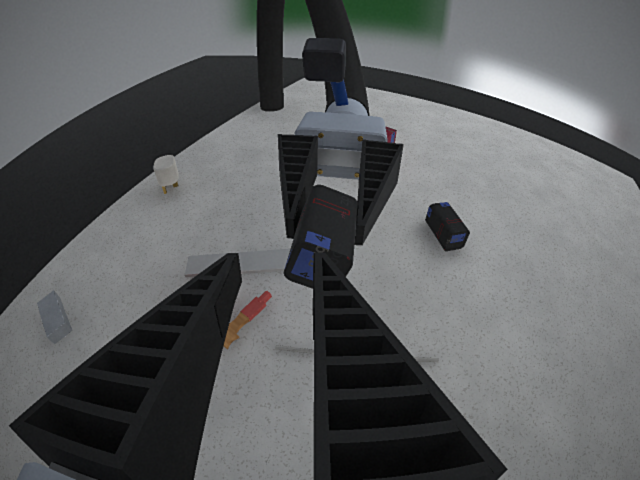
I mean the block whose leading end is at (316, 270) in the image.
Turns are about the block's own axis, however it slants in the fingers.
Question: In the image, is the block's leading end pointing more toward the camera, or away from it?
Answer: Toward

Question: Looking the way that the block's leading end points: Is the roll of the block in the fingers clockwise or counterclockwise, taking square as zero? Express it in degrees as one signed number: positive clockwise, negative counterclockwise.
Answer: -19
